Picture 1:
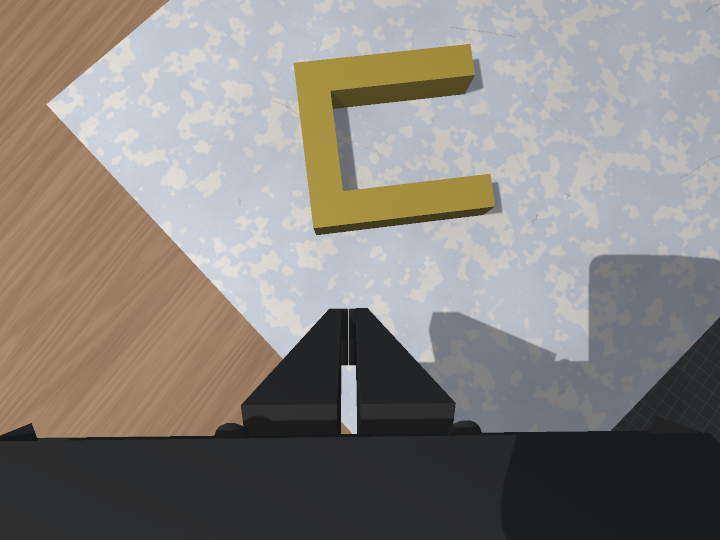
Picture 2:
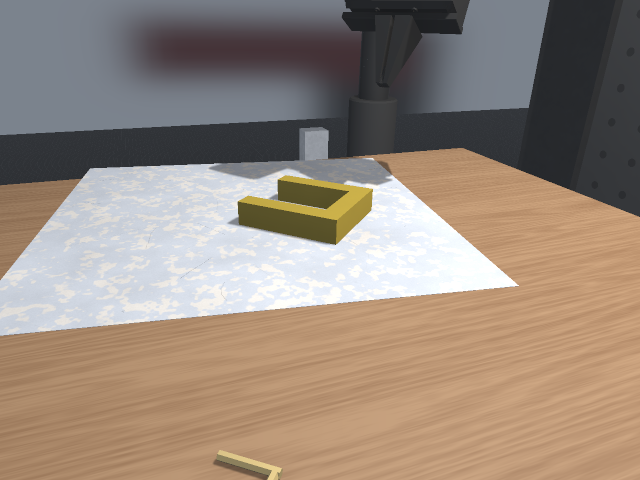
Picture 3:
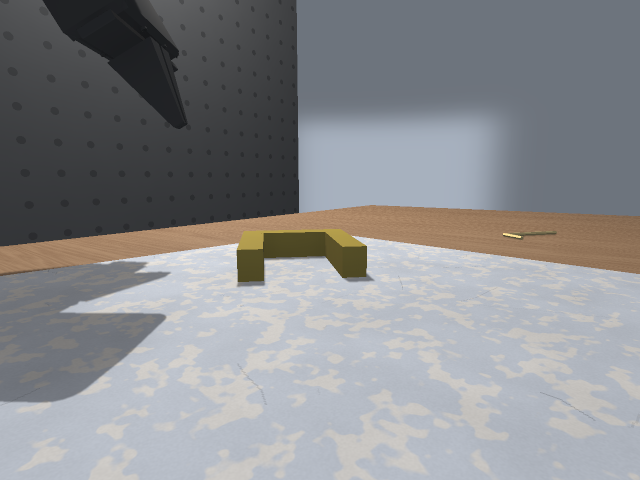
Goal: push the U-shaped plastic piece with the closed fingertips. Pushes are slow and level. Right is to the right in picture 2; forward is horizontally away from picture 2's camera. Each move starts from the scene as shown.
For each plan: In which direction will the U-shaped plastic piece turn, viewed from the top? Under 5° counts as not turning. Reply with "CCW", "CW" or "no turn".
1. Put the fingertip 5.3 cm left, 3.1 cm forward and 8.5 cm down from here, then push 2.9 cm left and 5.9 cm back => CCW
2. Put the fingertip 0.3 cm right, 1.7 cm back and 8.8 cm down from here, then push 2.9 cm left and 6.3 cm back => CW
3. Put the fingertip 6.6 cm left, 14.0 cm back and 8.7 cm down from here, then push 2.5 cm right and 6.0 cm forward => CCW
